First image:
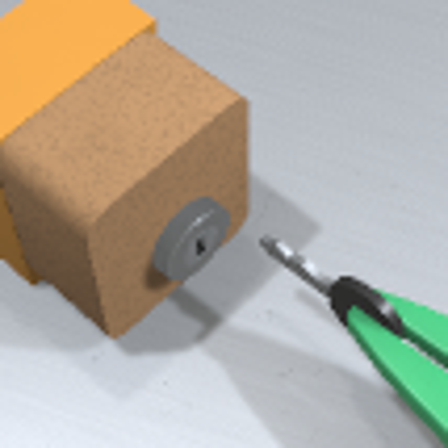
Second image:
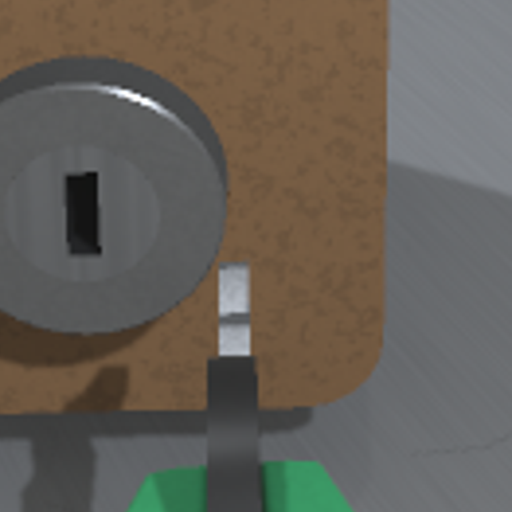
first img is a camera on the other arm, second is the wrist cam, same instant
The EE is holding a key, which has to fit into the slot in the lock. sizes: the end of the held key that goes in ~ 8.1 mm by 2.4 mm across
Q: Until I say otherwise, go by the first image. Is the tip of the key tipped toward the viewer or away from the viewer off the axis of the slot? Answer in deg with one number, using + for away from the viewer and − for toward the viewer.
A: -1
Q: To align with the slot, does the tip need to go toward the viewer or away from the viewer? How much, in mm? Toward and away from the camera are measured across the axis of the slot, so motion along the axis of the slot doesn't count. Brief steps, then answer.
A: The first image: tip at [263, 238], slot at [200, 246]
The second image: tip at [234, 273], slot at [82, 214]
Let g be the gap along the axis, d the offset away from the first image's camera, and s the offset downward in the first image
s ≈ -13.0 mm
In the first image it looks 12.9 mm out along the axis: 0.92 g + 0.39 d + 0.01 s = 12.9
In the second image it looks 13.8 mm across the axis (right is positive): 0.6 d - 0.8 s = 13.8
Solving: g = 11.8 mm, d = 5.7 mm
Final answer: toward, 5.7 mm
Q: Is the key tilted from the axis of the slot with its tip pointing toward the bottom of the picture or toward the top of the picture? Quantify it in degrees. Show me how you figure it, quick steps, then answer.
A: Tip at [263, 238]
30 mm back along its center line: [343, 297]
If it were straight, that would be at [341, 300]
The difference has a component of 3.5 px toward the top of the picture
At about 3.53 px/mm, that's 3.5 / 3.53 = 1.0 mm
Its back end leans asin(1.0 / 30) = 2° that way, so its tip points toward the bottom of the picture
Final answer: down, 2°
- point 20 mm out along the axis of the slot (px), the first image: [250, 286]
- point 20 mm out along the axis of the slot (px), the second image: [59, 327]
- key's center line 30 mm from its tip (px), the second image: [236, 472]
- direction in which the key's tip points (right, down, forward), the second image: [-0.14, -0.40, 0.91]
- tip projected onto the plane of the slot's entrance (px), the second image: [237, 211]
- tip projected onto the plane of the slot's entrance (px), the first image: [233, 215]
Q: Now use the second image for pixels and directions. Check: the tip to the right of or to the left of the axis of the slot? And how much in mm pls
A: right, 14.0 mm
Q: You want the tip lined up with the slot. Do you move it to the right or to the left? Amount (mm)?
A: left, 14.0 mm
